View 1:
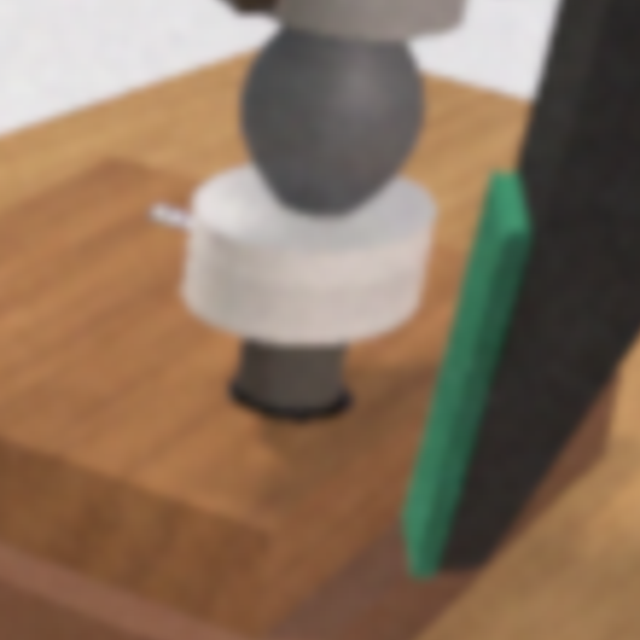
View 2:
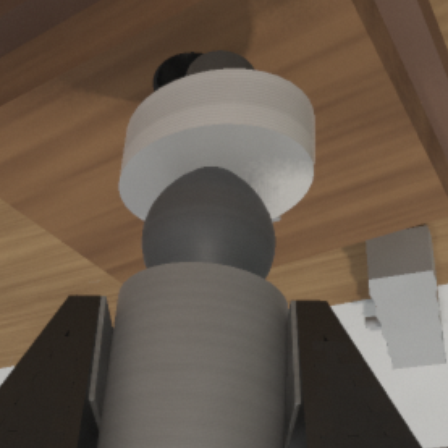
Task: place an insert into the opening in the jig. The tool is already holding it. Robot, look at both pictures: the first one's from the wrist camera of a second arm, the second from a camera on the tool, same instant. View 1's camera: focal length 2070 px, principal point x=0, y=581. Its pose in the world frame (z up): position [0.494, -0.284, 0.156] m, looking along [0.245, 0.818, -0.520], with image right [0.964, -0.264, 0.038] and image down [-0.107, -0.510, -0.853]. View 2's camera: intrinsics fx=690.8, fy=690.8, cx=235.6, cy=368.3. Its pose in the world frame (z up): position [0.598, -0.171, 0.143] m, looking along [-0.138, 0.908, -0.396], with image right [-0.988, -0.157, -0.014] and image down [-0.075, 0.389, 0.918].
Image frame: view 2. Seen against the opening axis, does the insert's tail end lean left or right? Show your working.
Tip at x=222, y=78
50 mm back along its center line: x=200, y=342
If it were straight, that would be at x=214, y=342
The difference has a component of 14.2 px left
At about 7.04 px/mm, that's 14.2 / 7.04 = 2.0 mm
Its tail end leans asin(2.0 / 50) = 2° that way, so its tip points right
Answer: left
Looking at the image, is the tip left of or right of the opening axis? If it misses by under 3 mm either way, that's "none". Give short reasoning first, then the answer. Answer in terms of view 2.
Tip at x=222, y=78, opening at x=195, y=86
Gap along the axis ≈ 5.0 mm
Pushed straight in, it lands at x=223, y=56
Its miss has a component of 26.4 px right
Scale that way ≈ 5.62 px/mm
Offset = 26.4 / 5.62 = 4.7 mm
Answer: right
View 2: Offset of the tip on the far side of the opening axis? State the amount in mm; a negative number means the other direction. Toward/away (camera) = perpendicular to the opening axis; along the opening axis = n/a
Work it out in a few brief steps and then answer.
View 2: tip at x=222, y=78, opening at x=195, y=86
View 1: tip at x=287, y=386, opening at x=289, y=394
Let g be the gap along the axis, d the offset away from view 2's camera, and s the offset to the right in view 2
s ≈ 4.7 mm
In view 2 it looks -1.7 mm out along the axis: 0.7 g + 0.71 d - 0.02 s = -1.7
In view 1 it looks 0.8 mm out along the axis: 0.9 g + 0.37 d - 0.22 s = 0.8
Solving: g = 5.0 mm, d = -7.2 mm
Answer: -7.2
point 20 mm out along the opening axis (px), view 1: x=308, y=239
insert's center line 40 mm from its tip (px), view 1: x=341, y=47
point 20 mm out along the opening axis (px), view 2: x=191, y=175
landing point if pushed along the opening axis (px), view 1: x=282, y=425
